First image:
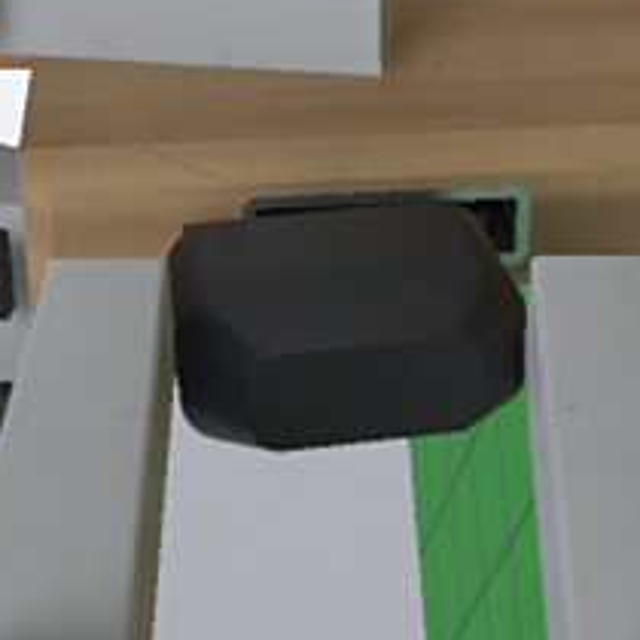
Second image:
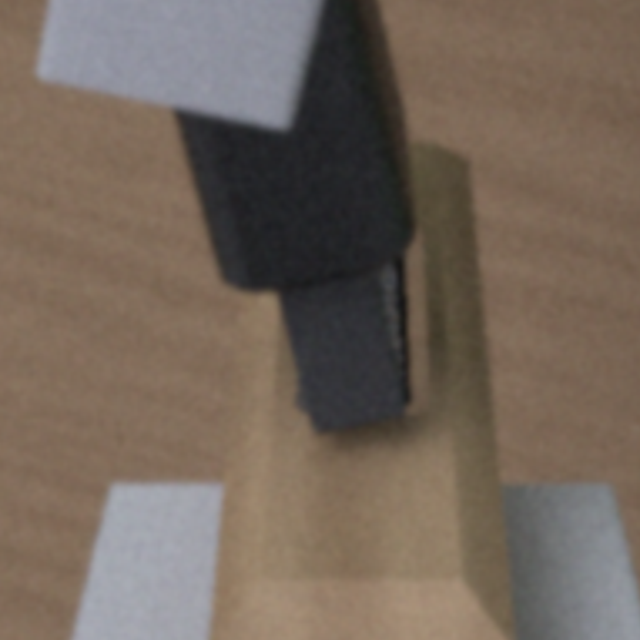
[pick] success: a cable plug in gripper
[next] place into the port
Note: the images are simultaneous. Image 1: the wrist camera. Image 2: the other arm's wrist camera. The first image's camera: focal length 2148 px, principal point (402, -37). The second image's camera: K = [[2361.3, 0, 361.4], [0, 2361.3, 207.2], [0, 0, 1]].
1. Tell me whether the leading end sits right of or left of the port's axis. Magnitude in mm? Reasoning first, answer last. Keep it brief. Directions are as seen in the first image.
Leading end at (314, 240), port at (386, 230)
Gap along the axis ≈ 1.2 mm
Pushed straight in, it lands at (313, 230)
Its miss has a component of 72.9 px left
Scale that way ≈ 14.54 px/mm
Offset = 72.9 / 14.54 = 5.0 mm
Answer: Left, 5.0 mm
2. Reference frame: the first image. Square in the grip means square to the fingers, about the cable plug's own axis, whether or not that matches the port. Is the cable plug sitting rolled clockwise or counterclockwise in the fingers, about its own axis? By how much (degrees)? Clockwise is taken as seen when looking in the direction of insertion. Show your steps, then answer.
Across its leading end, its midline runs from (183, 253) to (442, 227)
Square in the fingers, that would run from (183, 245) to (442, 234)
So it's rolled about 3° counterclockwise
Answer: Counterclockwise, 3 deg
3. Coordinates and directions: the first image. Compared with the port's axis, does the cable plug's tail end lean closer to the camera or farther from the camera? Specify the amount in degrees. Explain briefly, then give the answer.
Leading end at (314, 240)
20 mm back along its center line: (351, 345)
If it were straight, that would be at (330, 415)
The difference has a component of 61.2 px closer to the camera
At about 13.98 px/mm, that's 61.2 / 13.98 = 4.4 mm
Its tail end leans asin(4.4 / 20) = 13° that way, so its leading end points farther from the camera
Answer: Closer, 13 deg
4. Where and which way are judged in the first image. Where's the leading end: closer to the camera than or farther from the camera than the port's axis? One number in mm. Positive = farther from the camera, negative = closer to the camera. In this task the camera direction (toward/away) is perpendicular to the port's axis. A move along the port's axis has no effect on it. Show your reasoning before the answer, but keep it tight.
The first image: leading end at (314, 240), port at (386, 230)
The second image: leading end at (357, 341), port at (362, 311)
Let g be the gap along the axis, d the offset away from the first image's camera, and s the offset to the right in the first image
s ≈ -5.0 mm
In the first image it looks -0.2 mm out along the axis: 0.52 g + 0.85 d + 0.03 s = -0.2
In the second image it looks -1.4 mm out along the axis: 0.88 g + 0.05 d + 0.48 s = -1.4
Solving: g = 1.2 mm, d = -0.8 mm
Answer: -0.8
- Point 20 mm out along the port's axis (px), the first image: (413, 403)
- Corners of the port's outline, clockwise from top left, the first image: (254, 208), (517, 196), (516, 253), (256, 265)
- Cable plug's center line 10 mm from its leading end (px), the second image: (307, 150)
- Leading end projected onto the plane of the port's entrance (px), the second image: (357, 363)
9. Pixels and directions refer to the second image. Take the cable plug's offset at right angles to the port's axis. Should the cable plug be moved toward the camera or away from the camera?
away from the camera
